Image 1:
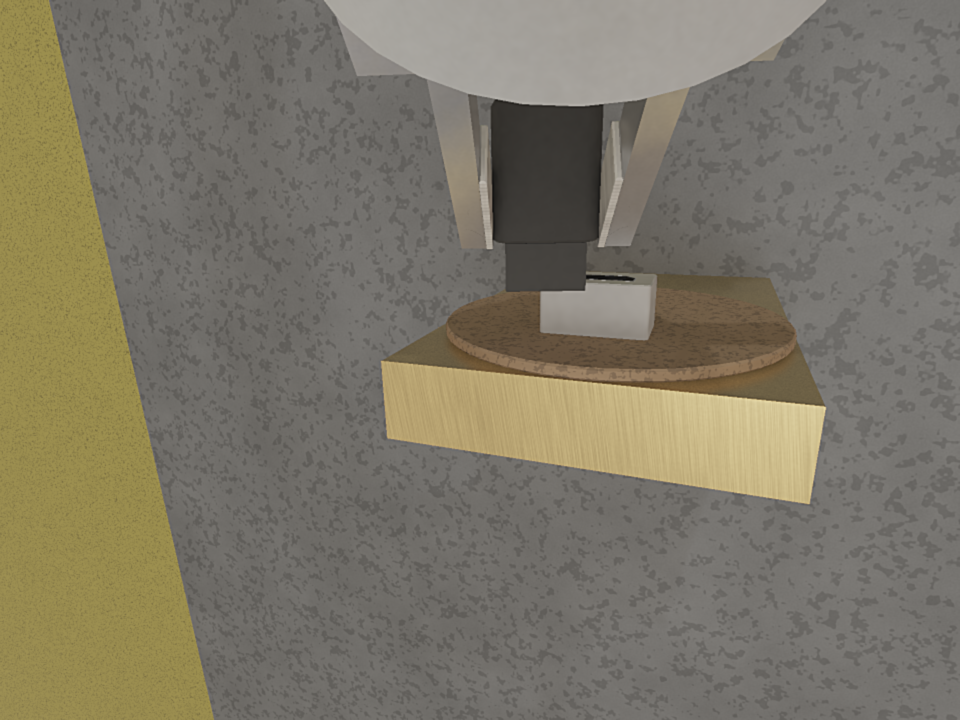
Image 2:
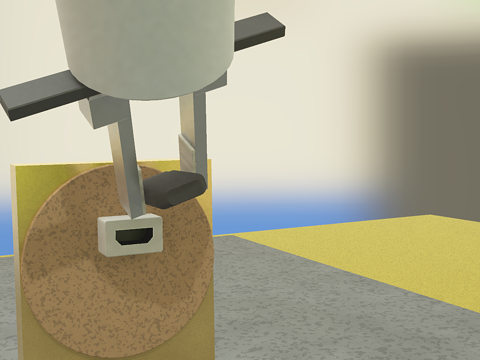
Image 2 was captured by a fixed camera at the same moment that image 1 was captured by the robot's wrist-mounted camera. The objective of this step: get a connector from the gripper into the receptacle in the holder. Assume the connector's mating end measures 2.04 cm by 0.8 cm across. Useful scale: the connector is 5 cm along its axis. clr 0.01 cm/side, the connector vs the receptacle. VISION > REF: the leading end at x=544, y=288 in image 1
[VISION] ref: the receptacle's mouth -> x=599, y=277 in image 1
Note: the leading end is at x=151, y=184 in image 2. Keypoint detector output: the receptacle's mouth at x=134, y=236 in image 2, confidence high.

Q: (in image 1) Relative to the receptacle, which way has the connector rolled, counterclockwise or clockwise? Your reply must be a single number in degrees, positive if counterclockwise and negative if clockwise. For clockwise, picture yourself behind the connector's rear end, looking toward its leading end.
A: 18
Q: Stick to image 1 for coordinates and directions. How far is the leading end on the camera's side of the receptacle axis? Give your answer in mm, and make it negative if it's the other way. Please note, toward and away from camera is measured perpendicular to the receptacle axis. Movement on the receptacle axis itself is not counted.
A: 24.8
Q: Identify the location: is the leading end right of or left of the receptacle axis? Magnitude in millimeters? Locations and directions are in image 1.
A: left, 15.1 mm
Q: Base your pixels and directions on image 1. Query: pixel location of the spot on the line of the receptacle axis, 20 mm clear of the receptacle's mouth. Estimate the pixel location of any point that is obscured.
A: x=602, y=208
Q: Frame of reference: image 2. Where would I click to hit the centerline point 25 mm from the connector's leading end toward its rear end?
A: x=166, y=188
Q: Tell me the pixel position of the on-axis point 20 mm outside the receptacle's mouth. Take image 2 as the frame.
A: x=146, y=242
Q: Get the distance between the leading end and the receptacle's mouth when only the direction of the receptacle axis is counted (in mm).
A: 1.4 mm
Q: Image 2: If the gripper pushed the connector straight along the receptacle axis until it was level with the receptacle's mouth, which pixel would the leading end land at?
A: x=150, y=184
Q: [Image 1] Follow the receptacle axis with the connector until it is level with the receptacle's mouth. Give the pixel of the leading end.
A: x=544, y=293
